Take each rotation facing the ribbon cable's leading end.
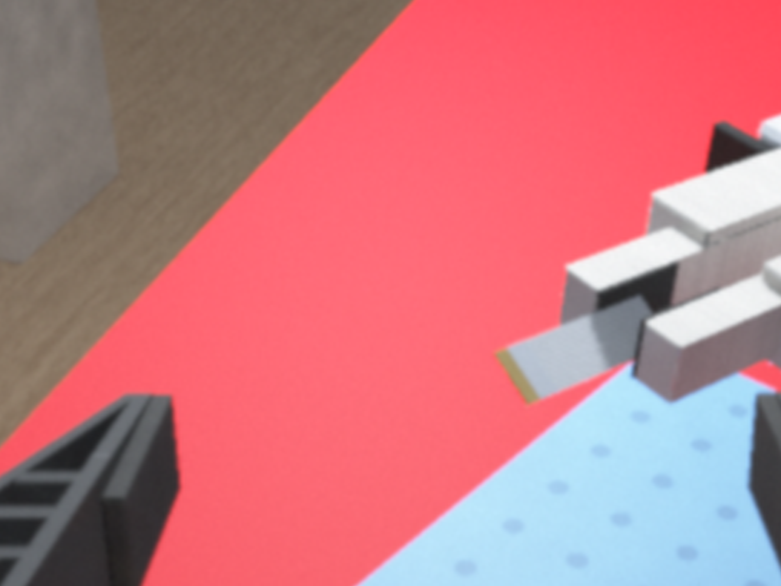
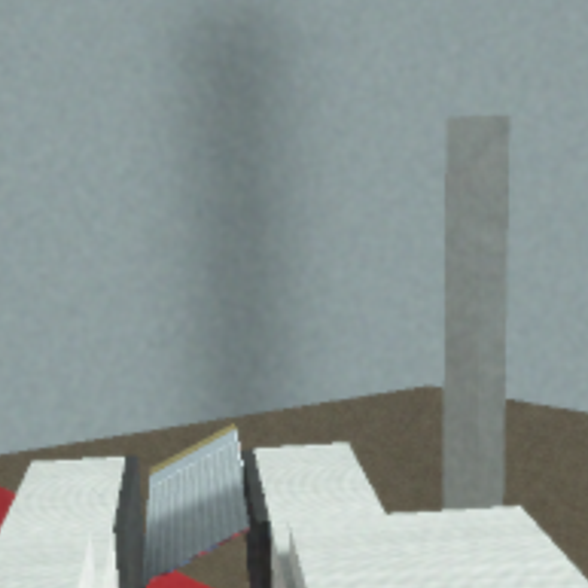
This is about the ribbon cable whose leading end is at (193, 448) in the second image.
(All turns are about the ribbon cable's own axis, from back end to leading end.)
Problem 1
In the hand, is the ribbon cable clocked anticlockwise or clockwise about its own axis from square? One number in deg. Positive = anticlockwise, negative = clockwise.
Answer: -26
